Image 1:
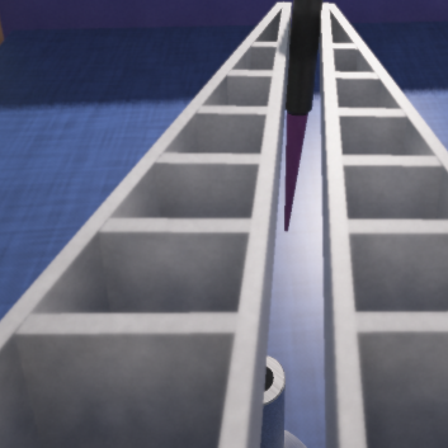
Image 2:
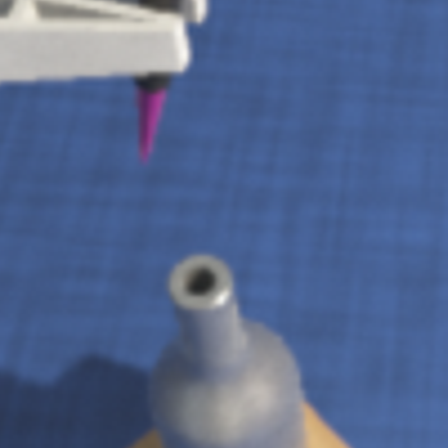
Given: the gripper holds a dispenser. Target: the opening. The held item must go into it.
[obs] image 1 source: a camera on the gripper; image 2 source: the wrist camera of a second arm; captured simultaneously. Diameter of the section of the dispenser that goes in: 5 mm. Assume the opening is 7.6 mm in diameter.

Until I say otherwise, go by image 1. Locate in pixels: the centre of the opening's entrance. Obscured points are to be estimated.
[259, 378]

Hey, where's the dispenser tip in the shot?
[286, 230]

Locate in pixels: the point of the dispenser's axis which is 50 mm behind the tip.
[306, 23]

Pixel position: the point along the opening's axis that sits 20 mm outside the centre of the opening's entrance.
[259, 328]

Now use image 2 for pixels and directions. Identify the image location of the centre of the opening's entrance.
[199, 281]

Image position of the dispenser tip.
[143, 162]

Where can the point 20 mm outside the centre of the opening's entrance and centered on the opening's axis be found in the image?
[188, 234]

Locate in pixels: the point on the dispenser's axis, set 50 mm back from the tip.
[159, 8]

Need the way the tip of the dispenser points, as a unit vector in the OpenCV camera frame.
[-0.25, 0.45, 0.85]

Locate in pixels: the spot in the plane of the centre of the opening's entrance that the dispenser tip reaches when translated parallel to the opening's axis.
[181, 305]

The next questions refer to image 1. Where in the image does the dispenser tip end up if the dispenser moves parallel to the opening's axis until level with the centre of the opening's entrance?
[283, 387]

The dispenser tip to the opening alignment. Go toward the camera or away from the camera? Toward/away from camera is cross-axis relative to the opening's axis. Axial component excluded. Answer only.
Away

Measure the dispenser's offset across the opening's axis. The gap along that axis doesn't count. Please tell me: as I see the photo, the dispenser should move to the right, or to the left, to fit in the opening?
To the left

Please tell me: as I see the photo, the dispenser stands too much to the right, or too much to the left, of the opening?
Too much to the right

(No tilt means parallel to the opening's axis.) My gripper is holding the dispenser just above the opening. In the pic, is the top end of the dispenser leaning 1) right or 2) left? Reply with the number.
1

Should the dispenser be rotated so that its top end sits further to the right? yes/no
no

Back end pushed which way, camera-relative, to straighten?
Toward the camera.

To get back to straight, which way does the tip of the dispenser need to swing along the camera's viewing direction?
Away from the camera

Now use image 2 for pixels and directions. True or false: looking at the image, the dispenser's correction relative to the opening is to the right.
True

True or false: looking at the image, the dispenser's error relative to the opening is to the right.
False

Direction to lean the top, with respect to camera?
Away from the camera.
